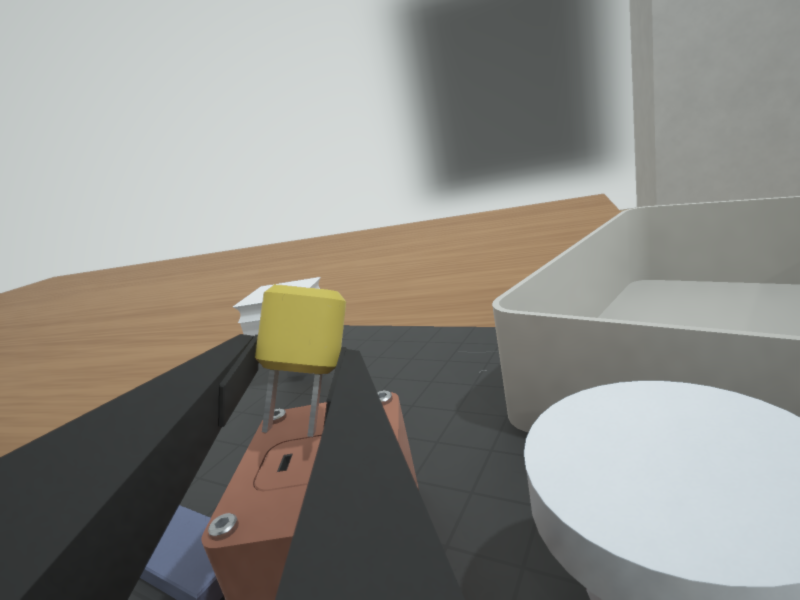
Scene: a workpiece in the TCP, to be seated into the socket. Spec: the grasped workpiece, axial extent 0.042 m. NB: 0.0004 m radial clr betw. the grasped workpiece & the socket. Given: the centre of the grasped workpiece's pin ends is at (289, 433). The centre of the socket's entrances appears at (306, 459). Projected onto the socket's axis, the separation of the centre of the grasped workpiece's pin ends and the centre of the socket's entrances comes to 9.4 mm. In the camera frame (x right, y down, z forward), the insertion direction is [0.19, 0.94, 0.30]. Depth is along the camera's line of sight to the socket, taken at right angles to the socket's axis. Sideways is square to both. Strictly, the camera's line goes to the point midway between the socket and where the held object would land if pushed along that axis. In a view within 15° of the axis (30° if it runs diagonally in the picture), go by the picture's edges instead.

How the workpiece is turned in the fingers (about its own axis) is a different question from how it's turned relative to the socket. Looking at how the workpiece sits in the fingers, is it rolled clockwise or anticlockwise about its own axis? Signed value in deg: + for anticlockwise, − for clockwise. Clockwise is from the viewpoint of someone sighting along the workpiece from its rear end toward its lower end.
0
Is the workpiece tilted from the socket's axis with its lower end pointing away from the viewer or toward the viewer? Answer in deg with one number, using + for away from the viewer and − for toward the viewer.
-15
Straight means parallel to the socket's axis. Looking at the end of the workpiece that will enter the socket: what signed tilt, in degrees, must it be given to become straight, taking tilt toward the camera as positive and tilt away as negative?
-15°
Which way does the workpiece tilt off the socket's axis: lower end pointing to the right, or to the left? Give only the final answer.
Left
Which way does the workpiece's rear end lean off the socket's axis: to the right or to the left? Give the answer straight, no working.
Right
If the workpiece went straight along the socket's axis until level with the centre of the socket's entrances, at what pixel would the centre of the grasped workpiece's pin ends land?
(297, 460)
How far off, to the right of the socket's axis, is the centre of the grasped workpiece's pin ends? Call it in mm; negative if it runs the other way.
-2.3
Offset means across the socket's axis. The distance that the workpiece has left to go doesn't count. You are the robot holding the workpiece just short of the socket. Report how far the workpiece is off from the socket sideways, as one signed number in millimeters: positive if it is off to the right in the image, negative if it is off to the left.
-2.3 mm
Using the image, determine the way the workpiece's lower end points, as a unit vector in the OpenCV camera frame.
[-0.10, 0.99, -0.07]
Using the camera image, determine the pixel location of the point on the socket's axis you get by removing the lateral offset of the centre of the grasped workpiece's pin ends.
(297, 431)
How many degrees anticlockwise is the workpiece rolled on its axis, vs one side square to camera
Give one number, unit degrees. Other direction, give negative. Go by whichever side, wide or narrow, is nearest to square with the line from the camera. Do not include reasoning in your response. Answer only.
-9
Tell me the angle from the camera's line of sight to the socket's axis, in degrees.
57 degrees
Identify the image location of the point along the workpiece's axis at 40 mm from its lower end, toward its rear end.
(306, 294)
